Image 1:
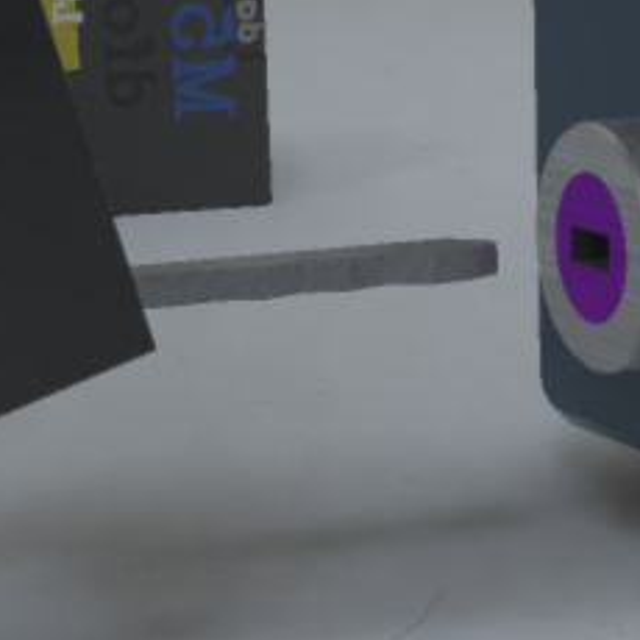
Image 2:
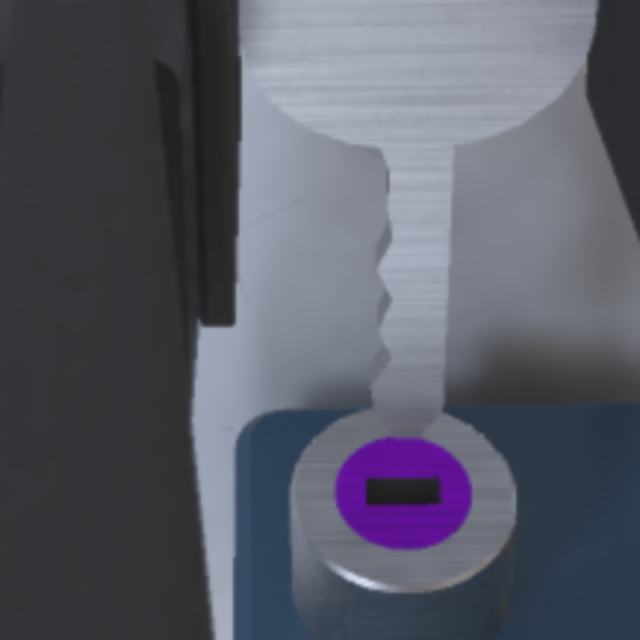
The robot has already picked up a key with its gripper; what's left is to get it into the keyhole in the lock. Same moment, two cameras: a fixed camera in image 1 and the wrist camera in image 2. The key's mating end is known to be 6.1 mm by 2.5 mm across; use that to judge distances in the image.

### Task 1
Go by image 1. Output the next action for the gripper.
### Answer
It's lined up and straight, so guide it straight in.
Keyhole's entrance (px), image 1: [590, 248]
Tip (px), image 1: [492, 256]
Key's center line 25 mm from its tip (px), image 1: [192, 284]
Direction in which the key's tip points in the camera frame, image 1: [0.87, -0.15, 0.47]
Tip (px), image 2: [404, 426]
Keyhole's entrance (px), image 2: [403, 491]
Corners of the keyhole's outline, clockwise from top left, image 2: [364, 478], [439, 477], [442, 505], [366, 506]
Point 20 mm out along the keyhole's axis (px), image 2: [407, 333]
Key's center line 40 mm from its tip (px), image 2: [414, 66]
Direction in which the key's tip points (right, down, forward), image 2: [0.02, 0.83, 0.55]
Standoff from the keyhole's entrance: 8.7 mm
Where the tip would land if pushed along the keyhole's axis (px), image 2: [403, 492]
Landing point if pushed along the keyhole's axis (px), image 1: [590, 247]
